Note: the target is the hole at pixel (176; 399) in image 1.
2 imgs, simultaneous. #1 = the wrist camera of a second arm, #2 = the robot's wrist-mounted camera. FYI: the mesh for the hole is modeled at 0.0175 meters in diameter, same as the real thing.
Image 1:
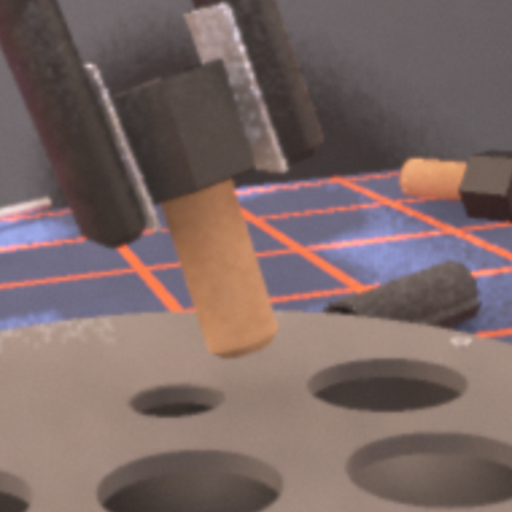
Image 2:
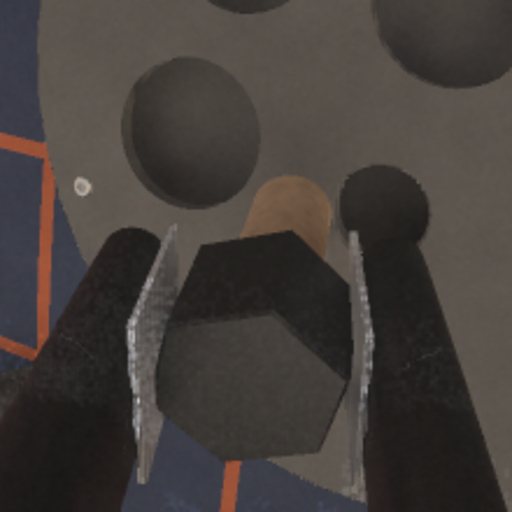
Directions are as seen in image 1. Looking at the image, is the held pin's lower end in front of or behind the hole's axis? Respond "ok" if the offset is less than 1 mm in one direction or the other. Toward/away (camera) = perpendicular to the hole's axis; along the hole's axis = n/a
Behind

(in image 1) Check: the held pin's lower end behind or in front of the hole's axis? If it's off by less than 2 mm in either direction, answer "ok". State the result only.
Behind

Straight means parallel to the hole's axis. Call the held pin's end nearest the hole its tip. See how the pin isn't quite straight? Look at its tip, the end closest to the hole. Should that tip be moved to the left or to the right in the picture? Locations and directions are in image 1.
Left

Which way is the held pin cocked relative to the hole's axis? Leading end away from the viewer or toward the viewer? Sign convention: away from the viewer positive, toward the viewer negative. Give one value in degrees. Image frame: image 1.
-7.1

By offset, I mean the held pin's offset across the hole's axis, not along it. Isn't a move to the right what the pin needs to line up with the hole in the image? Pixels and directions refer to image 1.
No

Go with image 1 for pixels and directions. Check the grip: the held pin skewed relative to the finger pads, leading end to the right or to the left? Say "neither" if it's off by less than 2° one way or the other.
Left
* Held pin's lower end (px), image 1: (246, 349)
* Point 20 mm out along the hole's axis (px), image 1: (169, 297)
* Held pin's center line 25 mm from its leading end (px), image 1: (205, 222)
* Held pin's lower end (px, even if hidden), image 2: (293, 206)
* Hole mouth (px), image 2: (380, 213)
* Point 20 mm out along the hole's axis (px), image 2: (353, 244)
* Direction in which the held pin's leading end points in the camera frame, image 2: [0.09, -0.36, 0.93]
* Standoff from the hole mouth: 8.1 mm
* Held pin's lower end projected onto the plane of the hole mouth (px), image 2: (306, 196)
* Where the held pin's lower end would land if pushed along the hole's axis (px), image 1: (248, 390)

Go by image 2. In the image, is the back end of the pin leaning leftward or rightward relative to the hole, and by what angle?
Rightward, 11.1°
